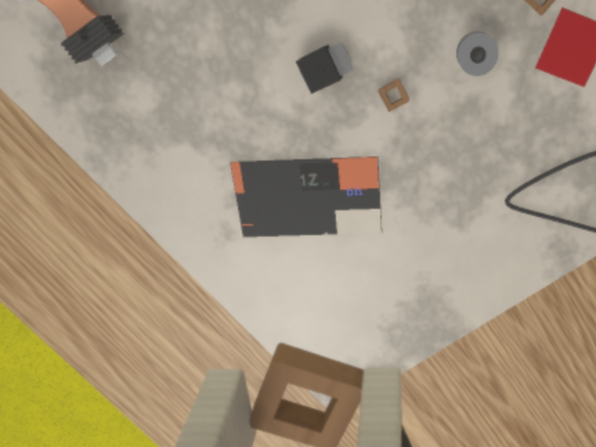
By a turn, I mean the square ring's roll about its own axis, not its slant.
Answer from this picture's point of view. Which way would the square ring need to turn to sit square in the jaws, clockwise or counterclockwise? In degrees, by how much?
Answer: counterclockwise, 24°

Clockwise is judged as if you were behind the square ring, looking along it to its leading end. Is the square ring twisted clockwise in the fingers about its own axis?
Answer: yes

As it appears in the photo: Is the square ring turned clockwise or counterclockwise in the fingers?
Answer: clockwise

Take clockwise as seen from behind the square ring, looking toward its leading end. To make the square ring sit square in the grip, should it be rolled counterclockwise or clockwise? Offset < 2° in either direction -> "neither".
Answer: counterclockwise
